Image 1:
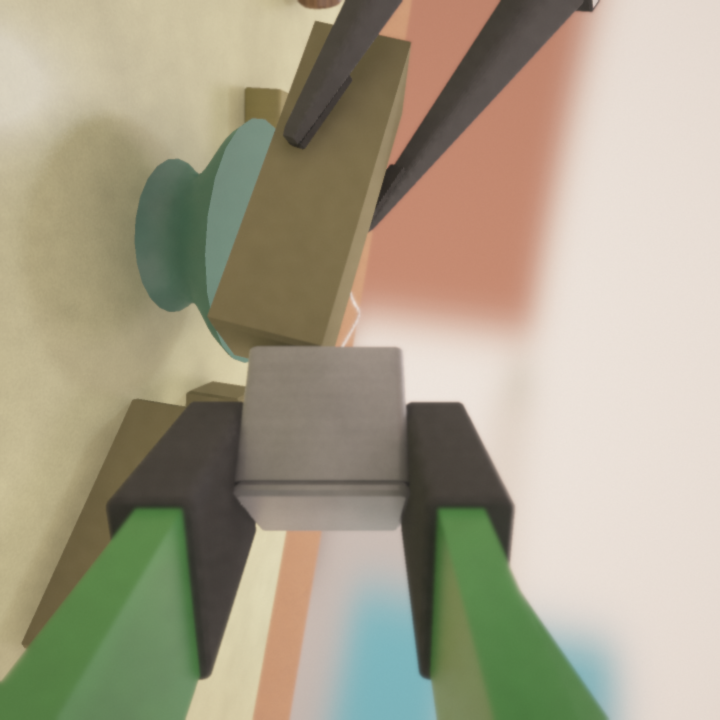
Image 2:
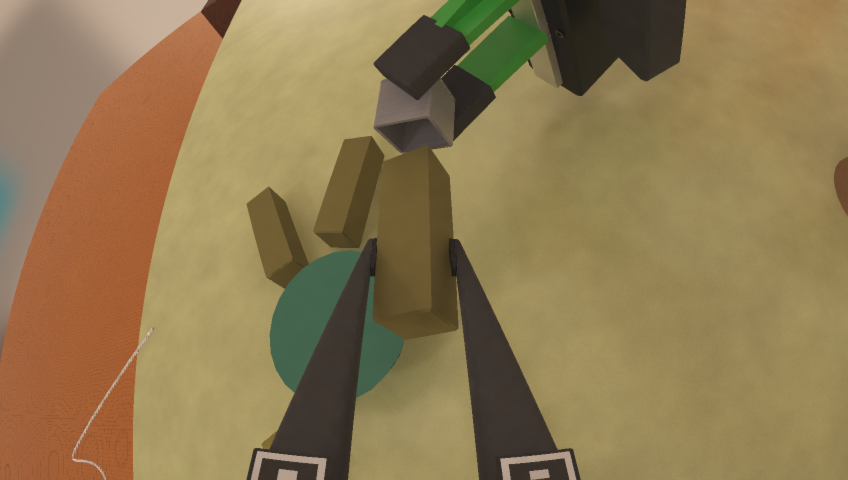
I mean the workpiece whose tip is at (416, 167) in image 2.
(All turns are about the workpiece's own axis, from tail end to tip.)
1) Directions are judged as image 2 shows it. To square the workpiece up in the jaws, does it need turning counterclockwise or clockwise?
clockwise
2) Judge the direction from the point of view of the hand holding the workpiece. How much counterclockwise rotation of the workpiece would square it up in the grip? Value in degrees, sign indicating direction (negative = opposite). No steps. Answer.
-28
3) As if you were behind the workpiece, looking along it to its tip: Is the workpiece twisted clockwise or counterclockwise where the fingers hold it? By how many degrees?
28 deg counterclockwise
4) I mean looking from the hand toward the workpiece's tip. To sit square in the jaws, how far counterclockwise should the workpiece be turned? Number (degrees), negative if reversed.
-28
